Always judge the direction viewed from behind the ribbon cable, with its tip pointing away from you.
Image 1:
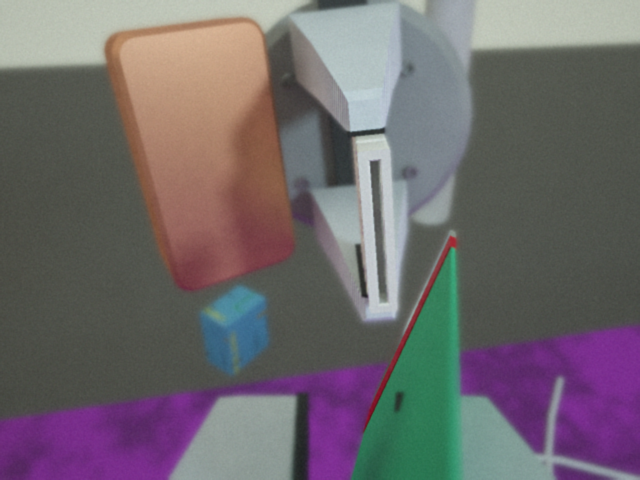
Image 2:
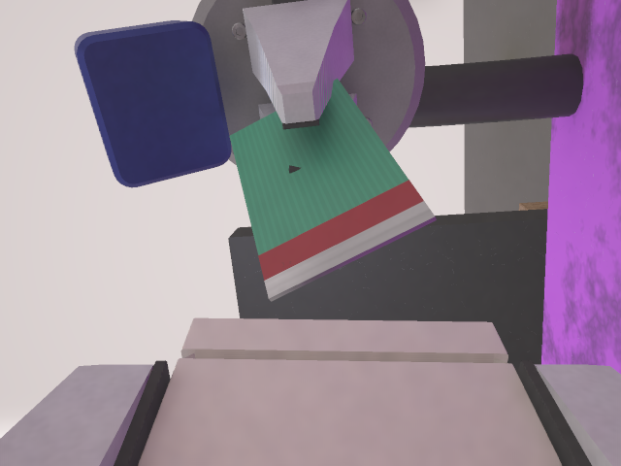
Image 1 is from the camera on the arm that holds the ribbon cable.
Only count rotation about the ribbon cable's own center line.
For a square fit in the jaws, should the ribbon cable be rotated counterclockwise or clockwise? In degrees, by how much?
Counterclockwise, 20°
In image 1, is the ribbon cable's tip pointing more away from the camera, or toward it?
Away
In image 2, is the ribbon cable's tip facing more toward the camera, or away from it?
Toward
